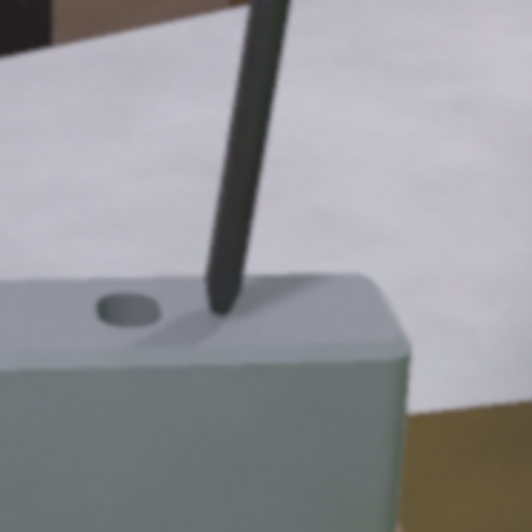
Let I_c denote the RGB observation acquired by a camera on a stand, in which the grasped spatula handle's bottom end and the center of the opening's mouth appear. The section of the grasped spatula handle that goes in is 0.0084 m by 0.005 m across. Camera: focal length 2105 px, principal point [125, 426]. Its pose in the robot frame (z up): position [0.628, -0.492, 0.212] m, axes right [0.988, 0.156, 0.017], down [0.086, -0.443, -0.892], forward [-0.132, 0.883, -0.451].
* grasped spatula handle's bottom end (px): [218, 308]
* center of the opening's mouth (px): [128, 310]
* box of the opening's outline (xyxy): [95, 292, 161, 328]
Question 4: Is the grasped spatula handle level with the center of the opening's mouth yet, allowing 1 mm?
yes
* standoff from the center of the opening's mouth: 1 mm
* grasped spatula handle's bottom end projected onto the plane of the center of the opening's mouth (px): [218, 312]
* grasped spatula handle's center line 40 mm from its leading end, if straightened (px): [229, 40]
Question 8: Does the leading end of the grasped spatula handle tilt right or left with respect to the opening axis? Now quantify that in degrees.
left, 7 degrees
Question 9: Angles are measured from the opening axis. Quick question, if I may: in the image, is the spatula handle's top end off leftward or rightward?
It is off 7° rightward.
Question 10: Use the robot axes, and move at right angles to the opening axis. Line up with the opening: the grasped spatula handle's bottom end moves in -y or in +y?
-y
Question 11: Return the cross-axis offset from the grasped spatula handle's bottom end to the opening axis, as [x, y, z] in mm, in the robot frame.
[-13.1, -1.6, 0.0]
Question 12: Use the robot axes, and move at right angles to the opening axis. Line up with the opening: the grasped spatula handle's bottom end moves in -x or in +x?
-x
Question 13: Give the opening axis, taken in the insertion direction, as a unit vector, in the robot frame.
[0.00, 0.00, -1.00]
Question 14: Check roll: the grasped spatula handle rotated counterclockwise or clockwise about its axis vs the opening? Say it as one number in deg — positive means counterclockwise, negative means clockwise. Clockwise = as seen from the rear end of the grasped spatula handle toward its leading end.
0
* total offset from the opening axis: 13 mm
